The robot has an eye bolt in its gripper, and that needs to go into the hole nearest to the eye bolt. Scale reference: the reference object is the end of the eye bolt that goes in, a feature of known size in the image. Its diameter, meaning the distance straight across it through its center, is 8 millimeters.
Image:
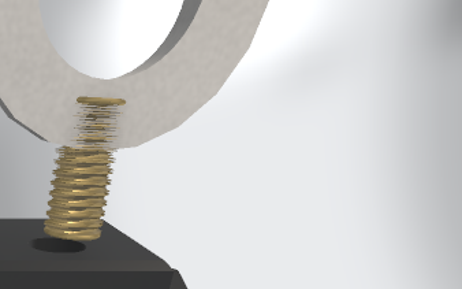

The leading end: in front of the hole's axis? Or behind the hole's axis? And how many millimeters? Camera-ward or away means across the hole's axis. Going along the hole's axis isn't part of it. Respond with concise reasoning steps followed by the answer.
Leading end at (71, 234), hole at (56, 245)
Gap along the axis ≈ 2.5 mm
Pushed straight in, it lands at (68, 252)
Its miss has a component of 6.6 px toward the viewer
Scale that way ≈ 1.81 px/mm
Offset = 6.6 / 1.81 = 3.6 mm
Final answer: 3.6 mm in front
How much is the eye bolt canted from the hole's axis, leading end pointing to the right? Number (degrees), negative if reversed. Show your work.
Leading end at (71, 234)
20 mm back along its center line: (102, 60)
If it were straight, that would be at (97, 60)
The difference has a component of 4.6 px to the right
At about 8.78 px/mm, that's 4.6 / 8.78 = 0.5 mm
Its rear end leans asin(0.5 / 20) = 1° that way, so its leading end points to the left
Final answer: -1
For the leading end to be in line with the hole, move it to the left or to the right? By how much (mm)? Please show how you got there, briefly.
Leading end at (71, 234), hole at (56, 245)
Gap along the axis ≈ 2.5 mm
Pushed straight in, it lands at (68, 252)
Its miss has a component of 12.7 px to the right
Scale that way ≈ 7.15 px/mm
Offset = 12.7 / 7.15 = 1.8 mm
Final answer: 1.8 mm left
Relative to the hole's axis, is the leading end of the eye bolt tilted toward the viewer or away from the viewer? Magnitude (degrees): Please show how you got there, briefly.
If it were straight, the eye bolt would be seen about 77° from end-on
It's seen about 79° from end-on
Its rear end leans 79 - 77 = 2° away from the viewer, so its leading end points toward the viewer
Final answer: 2° toward
